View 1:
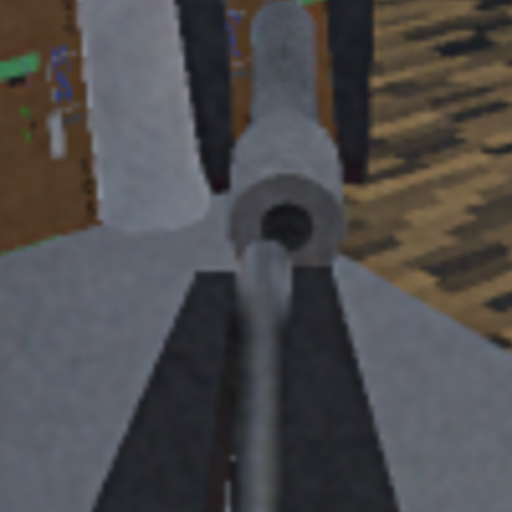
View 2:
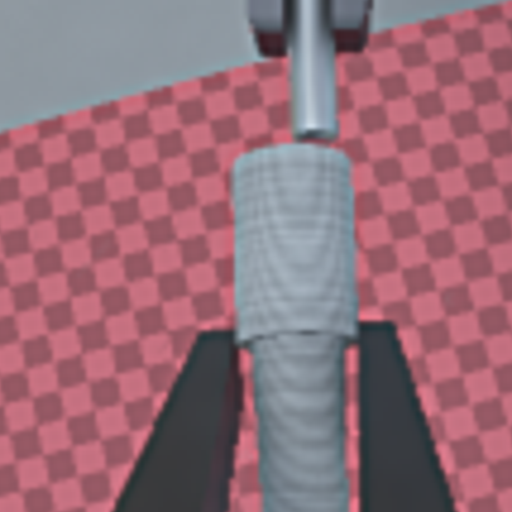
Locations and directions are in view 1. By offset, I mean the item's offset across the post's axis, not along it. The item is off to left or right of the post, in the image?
Right
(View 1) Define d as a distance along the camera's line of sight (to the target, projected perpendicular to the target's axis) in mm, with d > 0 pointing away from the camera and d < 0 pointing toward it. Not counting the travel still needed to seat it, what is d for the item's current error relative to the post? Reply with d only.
-2.4
